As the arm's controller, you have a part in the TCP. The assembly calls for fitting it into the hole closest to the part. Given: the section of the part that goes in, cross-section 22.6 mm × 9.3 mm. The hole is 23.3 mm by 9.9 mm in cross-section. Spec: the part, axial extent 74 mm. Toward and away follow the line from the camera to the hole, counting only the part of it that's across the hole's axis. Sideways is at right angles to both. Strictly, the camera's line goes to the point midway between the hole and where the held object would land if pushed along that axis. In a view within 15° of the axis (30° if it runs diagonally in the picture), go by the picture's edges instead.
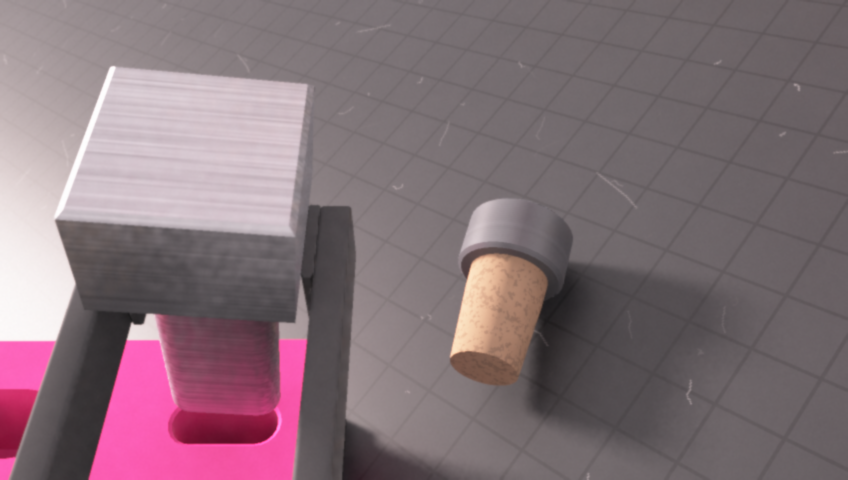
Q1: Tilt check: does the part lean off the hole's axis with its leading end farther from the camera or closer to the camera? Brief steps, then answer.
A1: Leading end at (227, 394)
50 mm back along its center line: (208, 245)
If it were straight, that would be at (172, 242)
The difference has a component of 12.7 px closer to the camera
At about 4.44 px/mm, that's 12.7 / 4.44 = 2.9 mm
Its back end leans asin(2.9 / 50) = 3° that way, so its leading end points farther from the camera
Answer: farther

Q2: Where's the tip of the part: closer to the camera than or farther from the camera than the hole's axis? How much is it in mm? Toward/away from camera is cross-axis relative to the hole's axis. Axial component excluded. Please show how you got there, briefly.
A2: Leading end at (227, 394), hole at (224, 422)
Gap along the axis ≈ 8.4 mm
Pushed straight in, it lands at (233, 413)
Its miss has a component of 4.6 px farther from the camera
Scale that way ≈ 3.94 px/mm
Offset = 4.6 / 3.94 = 1.2 mm
Answer: farther, 1.2 mm

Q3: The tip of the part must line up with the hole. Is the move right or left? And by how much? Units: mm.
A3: left, 2.5 mm

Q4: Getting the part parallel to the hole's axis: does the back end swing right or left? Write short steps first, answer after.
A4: Leading end at (227, 394)
50 mm back along its center line: (208, 245)
If it were straight, that would be at (172, 242)
The difference has a component of 32.7 px right
At about 6.19 px/mm, that's 32.7 / 6.19 = 5.3 mm
Its back end leans asin(5.3 / 50) = 6° that way, so its leading end points left
Answer: left

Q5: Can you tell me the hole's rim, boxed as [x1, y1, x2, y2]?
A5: [171, 401, 277, 443]

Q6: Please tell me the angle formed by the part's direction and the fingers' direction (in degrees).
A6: 89°

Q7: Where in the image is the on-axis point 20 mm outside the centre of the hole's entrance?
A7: (206, 374)

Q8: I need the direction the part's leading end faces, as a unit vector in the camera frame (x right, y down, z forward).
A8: [-0.12, 0.64, 0.76]

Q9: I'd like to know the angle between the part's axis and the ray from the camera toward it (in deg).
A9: 30°

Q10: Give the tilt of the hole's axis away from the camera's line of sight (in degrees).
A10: 31°
